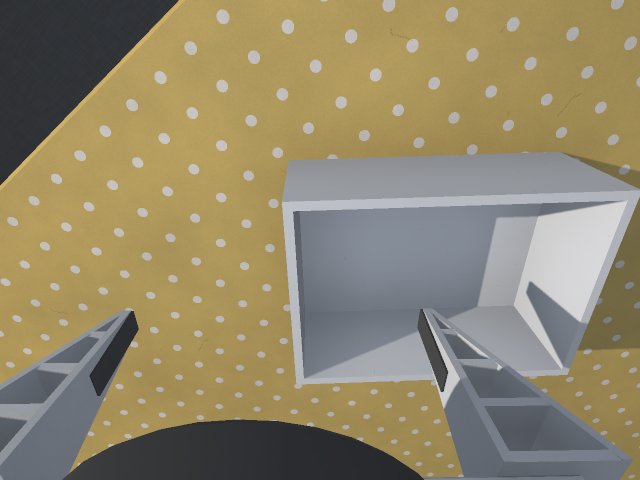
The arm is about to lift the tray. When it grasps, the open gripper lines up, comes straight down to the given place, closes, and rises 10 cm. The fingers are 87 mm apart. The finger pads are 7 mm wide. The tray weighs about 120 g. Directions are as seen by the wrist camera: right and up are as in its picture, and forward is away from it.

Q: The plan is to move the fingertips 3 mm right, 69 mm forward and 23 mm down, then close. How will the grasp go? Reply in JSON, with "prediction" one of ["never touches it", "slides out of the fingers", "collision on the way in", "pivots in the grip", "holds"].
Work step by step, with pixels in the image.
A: Open fingertips: [211, 336] and [388, 335]
Their height above the table: 45 mm
Way in: clear.
The fingers overlap it by 9 mm from their tips.
Width at the pads: 3 mm
Once gripped, the pads press on it head-on.
Weight: about 120 g
Center of mass: [424, 260], 71 mm horizontally from the middle of where it's gripped
The pads can hold that.
Answer: {"prediction": "holds"}

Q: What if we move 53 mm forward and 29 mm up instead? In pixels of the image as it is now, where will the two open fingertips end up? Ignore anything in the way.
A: [193, 230] and [388, 229]

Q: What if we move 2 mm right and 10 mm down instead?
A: [141, 352] and [423, 350]
